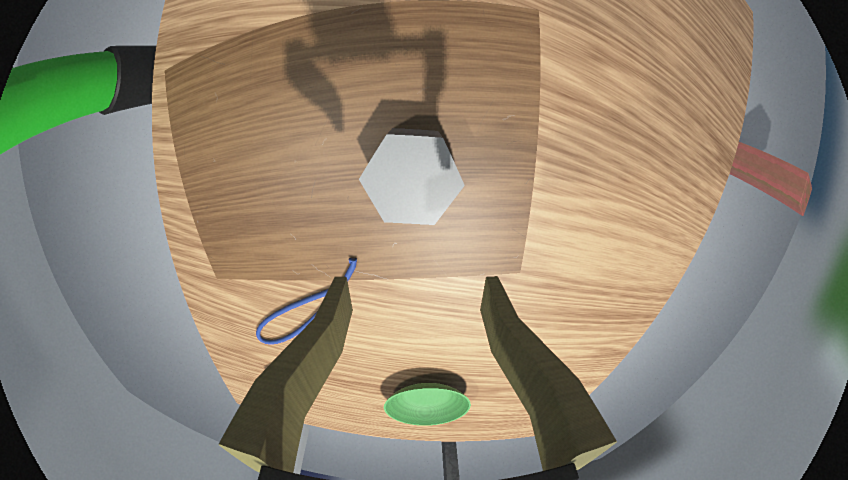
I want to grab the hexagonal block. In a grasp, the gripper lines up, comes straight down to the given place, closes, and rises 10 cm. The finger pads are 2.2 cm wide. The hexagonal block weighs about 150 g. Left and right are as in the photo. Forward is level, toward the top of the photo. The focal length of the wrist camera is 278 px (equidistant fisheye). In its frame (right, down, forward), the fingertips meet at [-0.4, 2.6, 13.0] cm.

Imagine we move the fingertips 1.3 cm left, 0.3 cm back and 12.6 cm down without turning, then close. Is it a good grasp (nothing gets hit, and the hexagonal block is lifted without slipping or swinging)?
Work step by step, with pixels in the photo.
Open fingertips: [365, 204] and [437, 204]
Their height above the table: 0.8 cm
Way in: a finger hits the hexagonal block at [441, 208].
Answer: No.

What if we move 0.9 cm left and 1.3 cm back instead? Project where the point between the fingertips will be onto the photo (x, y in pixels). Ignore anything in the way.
[399, 315]

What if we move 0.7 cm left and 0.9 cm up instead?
[400, 308]

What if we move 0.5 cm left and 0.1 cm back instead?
[405, 297]

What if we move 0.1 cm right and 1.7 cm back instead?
[418, 320]

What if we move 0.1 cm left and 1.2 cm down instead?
[413, 280]

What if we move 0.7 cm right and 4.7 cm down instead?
[427, 245]

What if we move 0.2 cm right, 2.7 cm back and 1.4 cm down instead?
[420, 315]

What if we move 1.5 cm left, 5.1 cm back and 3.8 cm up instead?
[389, 417]
